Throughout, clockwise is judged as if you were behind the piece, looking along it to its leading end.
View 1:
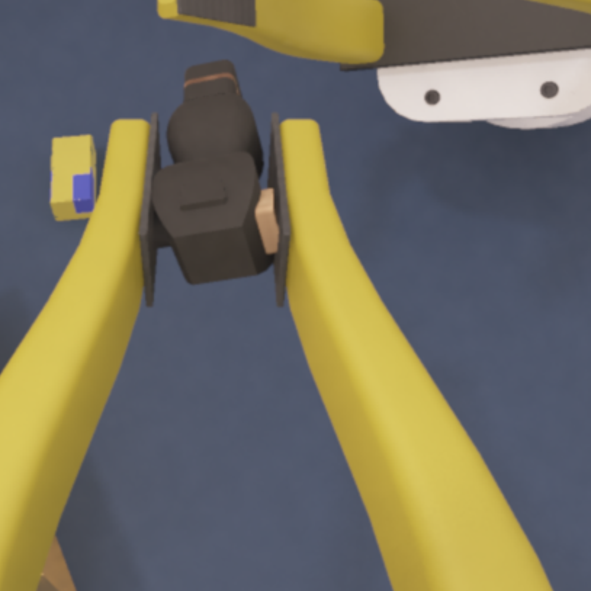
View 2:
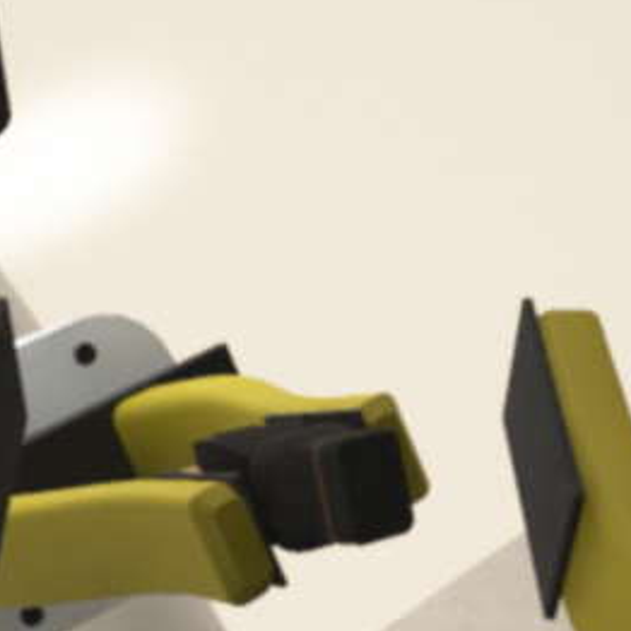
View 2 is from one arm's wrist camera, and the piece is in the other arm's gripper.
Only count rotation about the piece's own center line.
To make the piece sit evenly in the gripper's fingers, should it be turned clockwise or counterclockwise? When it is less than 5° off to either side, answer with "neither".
Clockwise

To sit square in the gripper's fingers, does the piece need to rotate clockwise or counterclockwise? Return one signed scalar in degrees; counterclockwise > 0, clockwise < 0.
-14

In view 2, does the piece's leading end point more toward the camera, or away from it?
Toward
